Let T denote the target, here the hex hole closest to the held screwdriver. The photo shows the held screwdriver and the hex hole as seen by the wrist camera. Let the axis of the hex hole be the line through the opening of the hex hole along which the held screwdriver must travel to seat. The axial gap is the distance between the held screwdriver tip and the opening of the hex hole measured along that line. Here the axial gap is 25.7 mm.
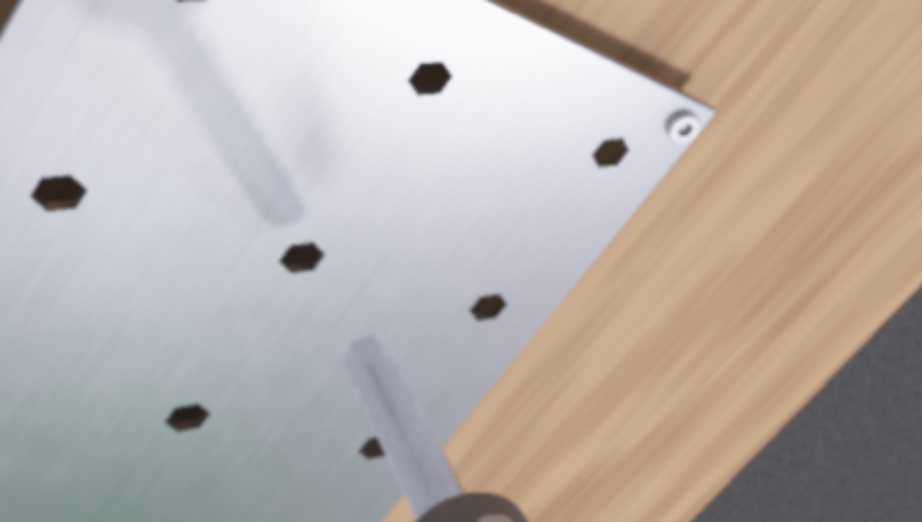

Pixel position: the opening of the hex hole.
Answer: [302, 257]
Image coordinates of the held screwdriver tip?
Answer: [365, 354]
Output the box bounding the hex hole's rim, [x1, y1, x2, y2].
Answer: [279, 241, 324, 273]
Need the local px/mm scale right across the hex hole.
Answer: 5.9
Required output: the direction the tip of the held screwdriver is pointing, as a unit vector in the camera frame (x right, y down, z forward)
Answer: [-0.45, -0.29, 0.85]
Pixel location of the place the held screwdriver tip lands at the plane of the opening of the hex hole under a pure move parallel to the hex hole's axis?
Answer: [333, 253]
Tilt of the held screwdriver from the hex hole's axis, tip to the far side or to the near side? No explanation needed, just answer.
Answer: far side
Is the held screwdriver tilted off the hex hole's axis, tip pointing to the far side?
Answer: yes
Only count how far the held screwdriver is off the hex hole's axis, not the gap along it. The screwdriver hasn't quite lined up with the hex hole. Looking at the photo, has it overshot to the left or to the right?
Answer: It has overshot to the right.
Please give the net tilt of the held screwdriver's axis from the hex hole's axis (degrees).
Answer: 21°
